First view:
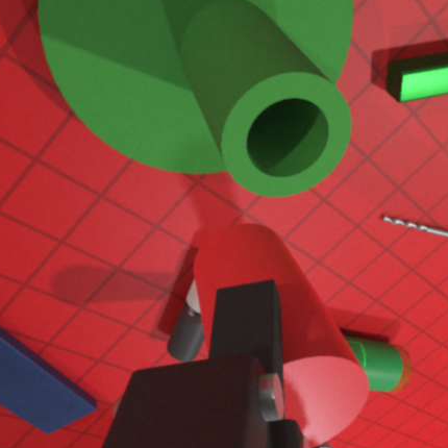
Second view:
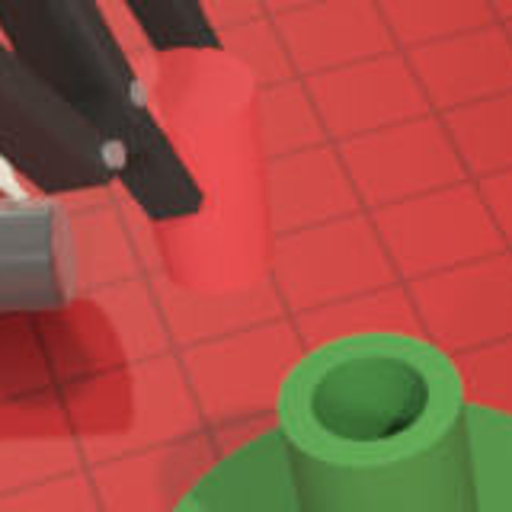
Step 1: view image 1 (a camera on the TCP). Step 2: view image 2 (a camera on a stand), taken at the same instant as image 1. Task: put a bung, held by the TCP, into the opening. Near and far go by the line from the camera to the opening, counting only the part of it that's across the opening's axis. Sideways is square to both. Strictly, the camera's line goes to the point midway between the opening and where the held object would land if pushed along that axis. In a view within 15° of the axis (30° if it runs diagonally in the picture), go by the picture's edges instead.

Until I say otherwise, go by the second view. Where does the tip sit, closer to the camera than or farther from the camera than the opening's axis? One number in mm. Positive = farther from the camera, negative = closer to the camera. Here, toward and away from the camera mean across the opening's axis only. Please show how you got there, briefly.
The second view: tip at [219, 258], opening at [370, 398]
The first view: tip at [240, 263], opening at [288, 139]
Let g be the gap along the axis, d the offset away from the second view's camera, and s the offset to the right in the second view
s ≈ -23.1 mm
In the second view it looks 31.3 mm out along the axis: 0.69 g + 0.72 d + 0.02 s = 31.3
In the first view it looks 16.1 mm out along the axis: 0.55 g - 0.83 d - 0.07 s = 16.1
Solving: g = 38.0 mm, d = 7.7 mm
=> +7.7
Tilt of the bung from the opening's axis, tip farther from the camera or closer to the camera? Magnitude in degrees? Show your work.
Tip at [219, 258]
30 mm back along its center line: [194, 134]
If it were straight, that would be at [191, 138]
The difference has a component of 4.5 px farther from the camera
At about 3.55 px/mm, that's 4.5 / 3.55 = 1.3 mm
Its rear end leans asin(1.3 / 30) = 2° that way, so its tip points closer to the camera
=> 2 degrees closer
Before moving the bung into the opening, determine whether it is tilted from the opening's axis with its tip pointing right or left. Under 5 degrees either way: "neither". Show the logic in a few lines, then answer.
Tip at [219, 258]
30 mm back along its center line: [194, 134]
If it were straight, that would be at [191, 138]
The difference has a component of 3.8 px right
At about 5.59 px/mm, that's 3.8 / 5.59 = 0.7 mm
Its rear end leans asin(0.7 / 30) = 1° that way, so its tip points left
=> neither
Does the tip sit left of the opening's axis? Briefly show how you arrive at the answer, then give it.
Tip at [219, 258], opening at [370, 398]
Gap along the axis ≈ 38.1 mm
Pushed straight in, it lands at [251, 393]
Its miss has a component of 115.3 px left
Scale that way ≈ 4.98 px/mm
Offset = 115.3 / 4.98 = 23.2 mm
=> yes
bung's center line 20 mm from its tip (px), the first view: [265, 325]
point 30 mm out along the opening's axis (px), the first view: [327, 199]
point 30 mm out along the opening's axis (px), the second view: [350, 292]
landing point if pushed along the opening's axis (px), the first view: [206, 174]
